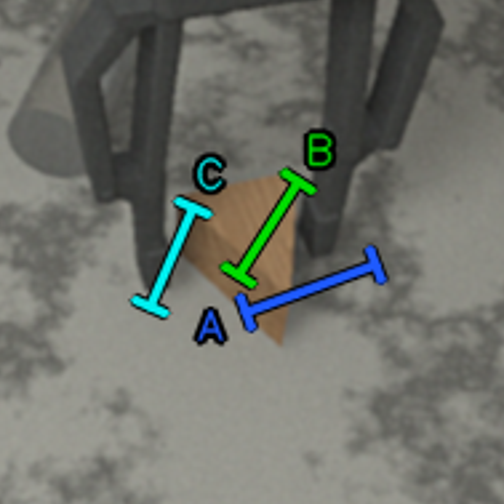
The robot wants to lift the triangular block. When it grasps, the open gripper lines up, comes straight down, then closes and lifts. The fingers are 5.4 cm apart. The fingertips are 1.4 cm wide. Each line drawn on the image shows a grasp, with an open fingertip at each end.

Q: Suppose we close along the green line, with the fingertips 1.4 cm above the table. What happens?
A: A finger hits the triangular block on the way in.
